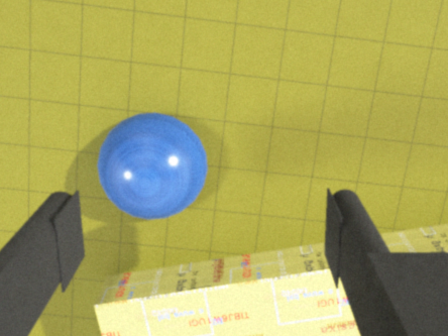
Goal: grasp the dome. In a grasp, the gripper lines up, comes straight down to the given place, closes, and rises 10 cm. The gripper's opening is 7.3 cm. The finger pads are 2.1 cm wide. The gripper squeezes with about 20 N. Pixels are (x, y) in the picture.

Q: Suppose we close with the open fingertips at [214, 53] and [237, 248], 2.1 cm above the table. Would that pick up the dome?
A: No.
